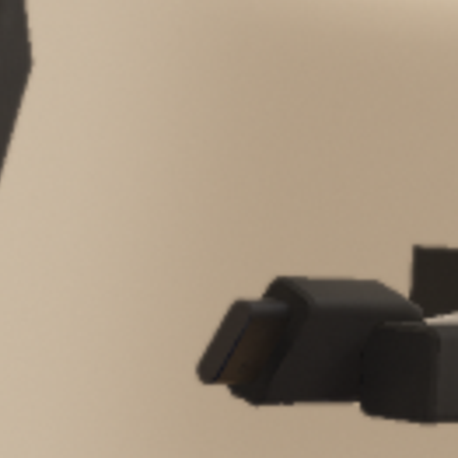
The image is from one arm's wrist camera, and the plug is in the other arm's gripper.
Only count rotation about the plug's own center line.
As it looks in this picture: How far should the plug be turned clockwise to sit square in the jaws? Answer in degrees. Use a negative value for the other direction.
-29

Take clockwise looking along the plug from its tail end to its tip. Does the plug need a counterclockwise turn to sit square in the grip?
no

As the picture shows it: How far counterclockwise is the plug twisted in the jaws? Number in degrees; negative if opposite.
-29

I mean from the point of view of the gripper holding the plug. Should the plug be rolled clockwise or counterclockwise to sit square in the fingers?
clockwise
